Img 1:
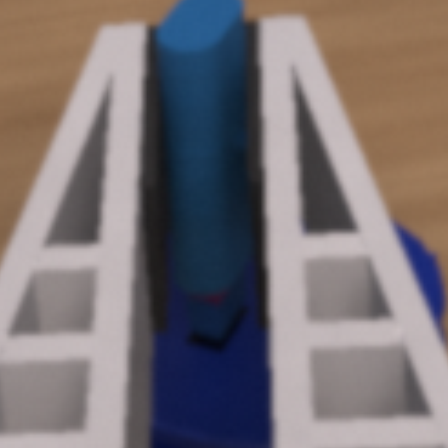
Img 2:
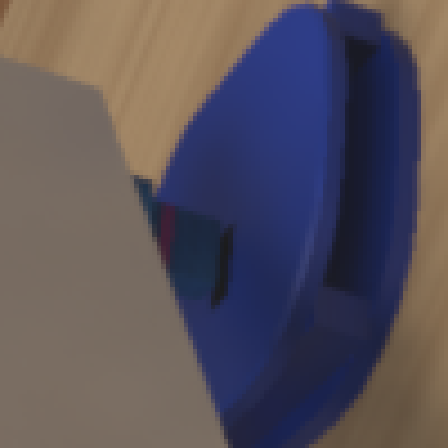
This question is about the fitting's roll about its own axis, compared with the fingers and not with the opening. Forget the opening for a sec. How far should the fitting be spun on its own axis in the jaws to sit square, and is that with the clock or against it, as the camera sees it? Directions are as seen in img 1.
25 degrees against the clock
